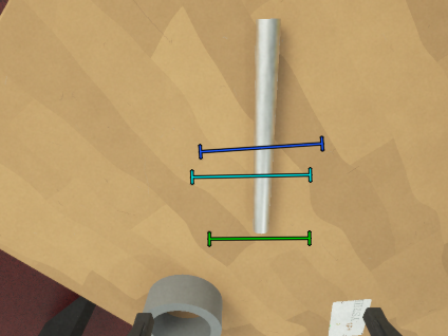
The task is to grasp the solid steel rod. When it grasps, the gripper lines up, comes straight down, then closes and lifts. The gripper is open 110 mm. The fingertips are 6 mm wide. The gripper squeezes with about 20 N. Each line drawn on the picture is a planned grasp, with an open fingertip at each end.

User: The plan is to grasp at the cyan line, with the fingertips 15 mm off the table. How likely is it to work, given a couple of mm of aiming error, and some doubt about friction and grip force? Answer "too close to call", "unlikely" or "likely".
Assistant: unlikely
